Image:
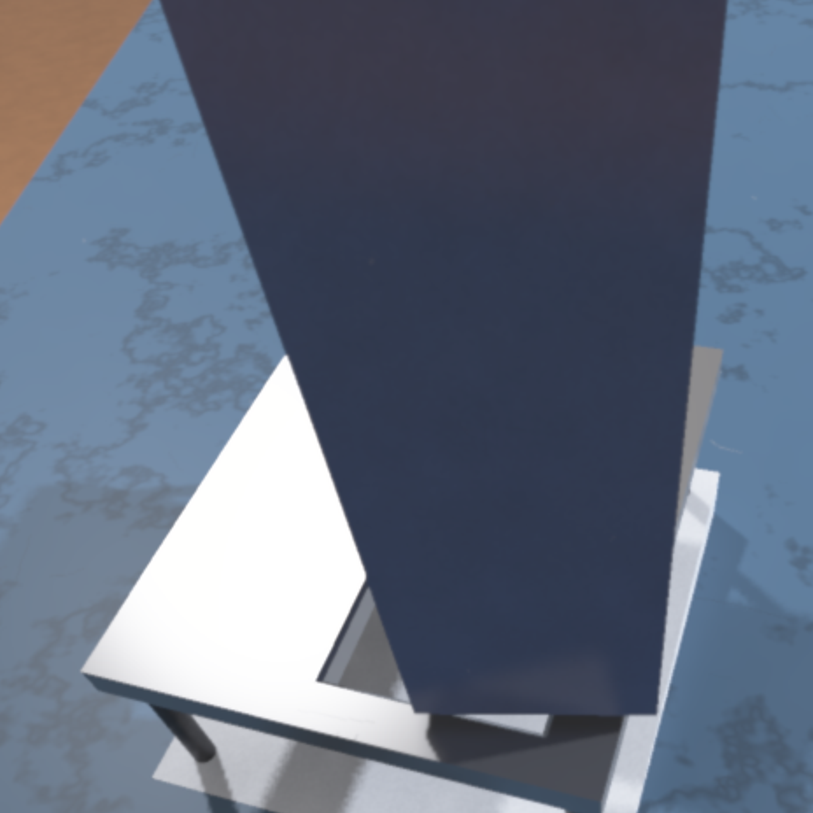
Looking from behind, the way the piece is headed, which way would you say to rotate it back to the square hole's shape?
Clockwise.
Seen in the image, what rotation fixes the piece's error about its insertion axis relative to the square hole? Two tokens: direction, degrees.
clockwise 14.2
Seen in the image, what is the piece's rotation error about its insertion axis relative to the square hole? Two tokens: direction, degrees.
anticlockwise 14.2
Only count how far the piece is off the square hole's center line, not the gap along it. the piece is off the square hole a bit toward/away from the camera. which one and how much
toward, 6 mm
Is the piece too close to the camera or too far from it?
Too close
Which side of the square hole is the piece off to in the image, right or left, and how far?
Right, 12 mm
